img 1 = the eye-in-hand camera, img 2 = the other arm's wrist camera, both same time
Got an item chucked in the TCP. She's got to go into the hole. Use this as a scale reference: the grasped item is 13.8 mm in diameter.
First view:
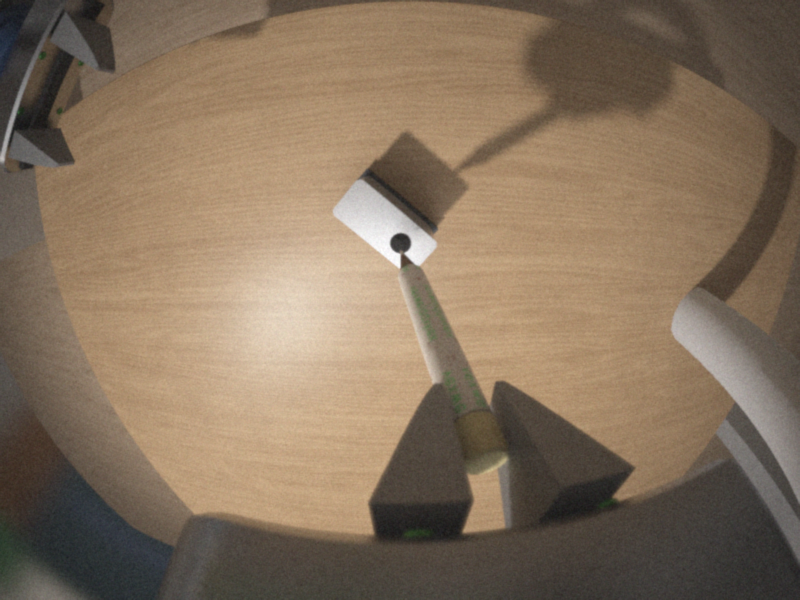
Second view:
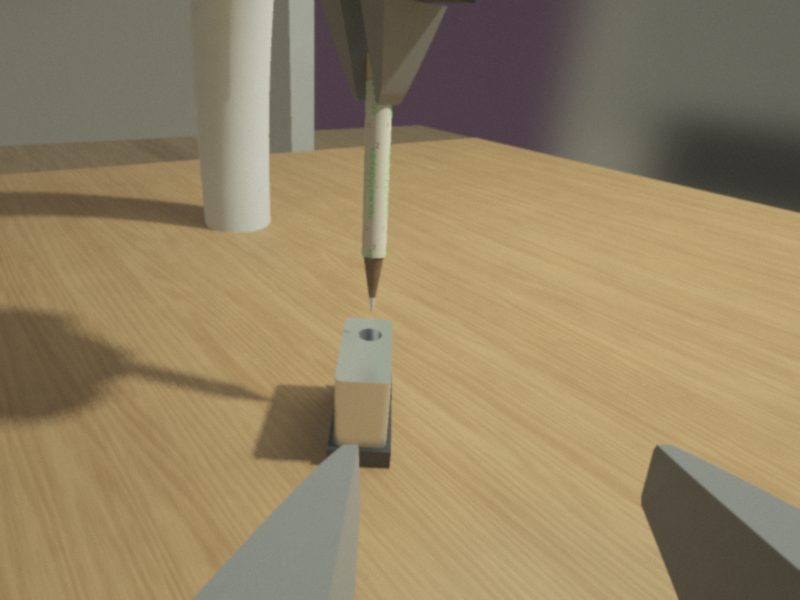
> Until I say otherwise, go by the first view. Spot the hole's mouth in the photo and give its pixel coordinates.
[400, 243]
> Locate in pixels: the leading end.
[401, 251]
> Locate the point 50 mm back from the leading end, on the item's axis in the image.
[418, 293]
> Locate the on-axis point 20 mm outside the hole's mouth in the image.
[400, 252]
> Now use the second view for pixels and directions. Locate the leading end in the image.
[371, 310]
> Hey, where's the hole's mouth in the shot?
[369, 334]
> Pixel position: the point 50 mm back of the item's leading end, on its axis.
[374, 225]
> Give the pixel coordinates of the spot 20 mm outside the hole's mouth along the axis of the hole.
[371, 305]
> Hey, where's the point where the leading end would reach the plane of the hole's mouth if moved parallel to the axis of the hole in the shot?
[370, 333]
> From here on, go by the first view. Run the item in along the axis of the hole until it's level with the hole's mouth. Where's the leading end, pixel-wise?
[401, 244]
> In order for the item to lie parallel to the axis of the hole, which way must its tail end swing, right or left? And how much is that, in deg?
left, 10°
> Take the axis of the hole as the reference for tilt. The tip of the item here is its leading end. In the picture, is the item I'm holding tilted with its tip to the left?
Yes
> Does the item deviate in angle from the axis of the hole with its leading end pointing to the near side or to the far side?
near side
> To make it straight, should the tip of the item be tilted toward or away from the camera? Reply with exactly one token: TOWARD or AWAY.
AWAY
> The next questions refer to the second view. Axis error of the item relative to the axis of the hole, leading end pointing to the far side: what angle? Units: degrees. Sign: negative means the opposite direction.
-12
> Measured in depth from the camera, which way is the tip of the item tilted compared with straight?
Toward the camera
